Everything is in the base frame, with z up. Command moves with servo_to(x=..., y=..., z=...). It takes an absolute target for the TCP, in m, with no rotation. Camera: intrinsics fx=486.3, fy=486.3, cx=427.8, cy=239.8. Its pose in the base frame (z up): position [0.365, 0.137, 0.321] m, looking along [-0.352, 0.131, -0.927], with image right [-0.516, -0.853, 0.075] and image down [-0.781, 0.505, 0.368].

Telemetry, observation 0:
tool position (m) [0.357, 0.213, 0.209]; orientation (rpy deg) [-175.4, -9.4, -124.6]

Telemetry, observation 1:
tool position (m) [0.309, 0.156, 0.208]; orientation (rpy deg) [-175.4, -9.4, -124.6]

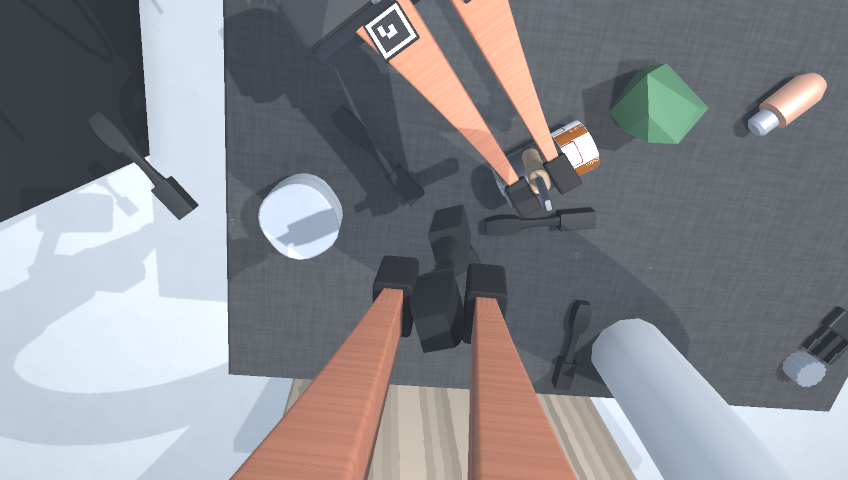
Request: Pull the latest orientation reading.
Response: [-175.4, -9.4, -124.6]
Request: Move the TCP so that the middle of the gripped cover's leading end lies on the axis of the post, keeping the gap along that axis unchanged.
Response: servo_to(x=0.298, y=0.124, z=0.214)
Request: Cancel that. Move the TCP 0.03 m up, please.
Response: servo_to(x=0.309, y=0.156, z=0.238)
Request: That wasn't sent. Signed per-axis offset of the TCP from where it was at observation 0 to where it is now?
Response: [-0.048, -0.057, -0.001]
